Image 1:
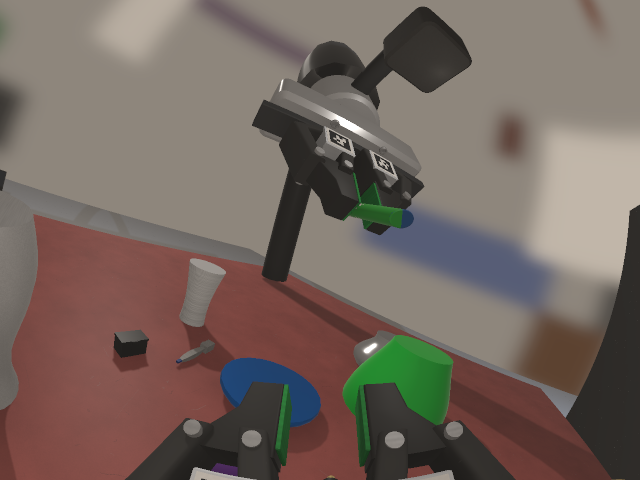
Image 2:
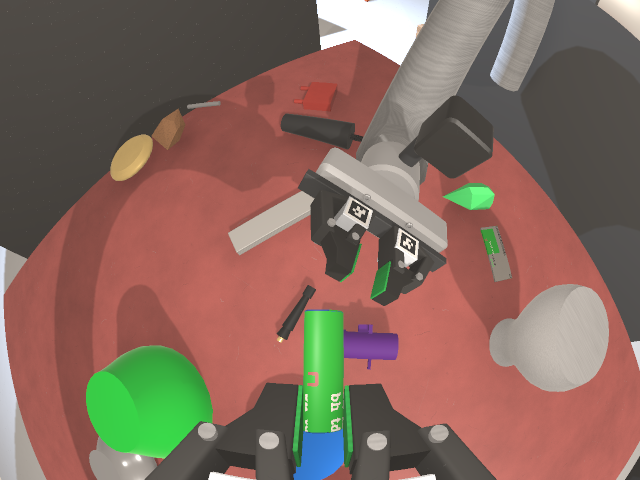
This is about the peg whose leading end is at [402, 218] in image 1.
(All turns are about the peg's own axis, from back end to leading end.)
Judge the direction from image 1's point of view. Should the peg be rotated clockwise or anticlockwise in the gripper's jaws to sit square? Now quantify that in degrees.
clockwise, 18°
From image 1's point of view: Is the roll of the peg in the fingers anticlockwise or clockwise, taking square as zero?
anticlockwise
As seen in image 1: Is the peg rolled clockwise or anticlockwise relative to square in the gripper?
anticlockwise
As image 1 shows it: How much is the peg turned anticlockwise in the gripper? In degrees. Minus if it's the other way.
18
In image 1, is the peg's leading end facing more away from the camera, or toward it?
toward
